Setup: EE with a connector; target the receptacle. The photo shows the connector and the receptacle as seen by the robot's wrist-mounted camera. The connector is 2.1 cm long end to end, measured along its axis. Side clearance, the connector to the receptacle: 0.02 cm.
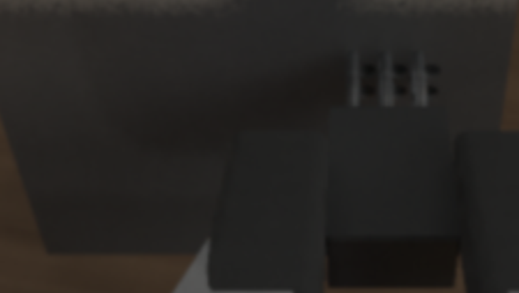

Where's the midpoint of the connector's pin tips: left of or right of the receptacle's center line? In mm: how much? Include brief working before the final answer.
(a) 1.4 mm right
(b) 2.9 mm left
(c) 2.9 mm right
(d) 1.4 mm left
Tip at (384, 66), receptacle at (398, 81)
Gap along the axis ≈ 0.1 mm
Pushed straight in, it lands at (384, 64)
Its miss has a component of 13.1 px left
Scale that way ≈ 9.04 px/mm
Offset = 13.1 / 9.04 = 1.4 mm
Final answer: d
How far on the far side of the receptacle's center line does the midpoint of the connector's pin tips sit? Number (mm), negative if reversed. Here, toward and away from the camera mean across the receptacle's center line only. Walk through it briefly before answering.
Tip at (384, 66), receptacle at (398, 81)
Gap along the axis ≈ 0.1 mm
Pushed straight in, it lands at (384, 64)
Its miss has a component of 17.4 px towards the camera
Scale that way ≈ 6.08 px/mm
Offset = 17.4 / 6.08 = 2.9 mm
Final answer: -2.9
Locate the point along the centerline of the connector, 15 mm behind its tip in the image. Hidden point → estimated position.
(389, 198)
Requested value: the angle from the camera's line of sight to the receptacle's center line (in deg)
52
